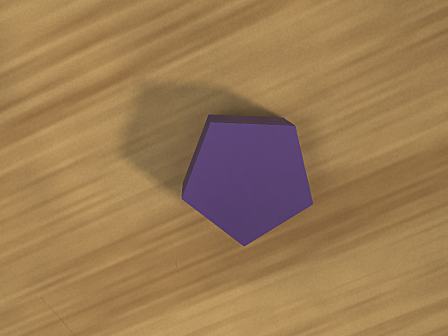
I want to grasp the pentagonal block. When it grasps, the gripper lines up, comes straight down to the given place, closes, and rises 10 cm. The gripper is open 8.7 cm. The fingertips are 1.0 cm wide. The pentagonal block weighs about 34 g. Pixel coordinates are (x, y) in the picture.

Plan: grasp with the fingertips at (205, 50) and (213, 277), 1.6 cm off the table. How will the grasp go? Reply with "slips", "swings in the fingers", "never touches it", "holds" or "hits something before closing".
holds
